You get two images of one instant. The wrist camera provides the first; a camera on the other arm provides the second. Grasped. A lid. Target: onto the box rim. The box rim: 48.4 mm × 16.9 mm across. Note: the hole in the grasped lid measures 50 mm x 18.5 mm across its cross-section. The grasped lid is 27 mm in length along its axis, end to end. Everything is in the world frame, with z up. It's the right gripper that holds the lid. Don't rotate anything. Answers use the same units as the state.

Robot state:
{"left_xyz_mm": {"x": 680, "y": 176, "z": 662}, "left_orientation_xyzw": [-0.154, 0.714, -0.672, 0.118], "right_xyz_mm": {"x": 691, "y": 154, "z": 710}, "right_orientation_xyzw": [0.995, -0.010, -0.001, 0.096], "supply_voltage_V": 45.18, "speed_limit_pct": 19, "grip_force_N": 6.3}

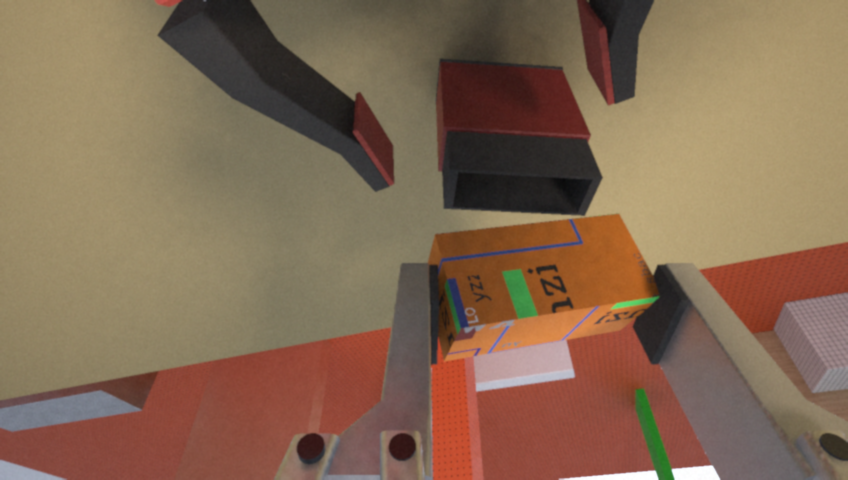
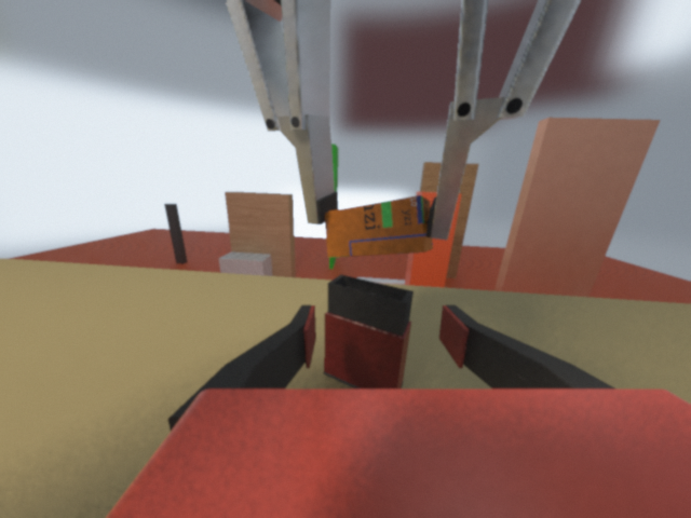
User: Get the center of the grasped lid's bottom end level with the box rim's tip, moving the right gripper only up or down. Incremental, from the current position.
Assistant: {"x": 0, "y": 0, "z": -21}

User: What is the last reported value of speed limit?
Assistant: 19%
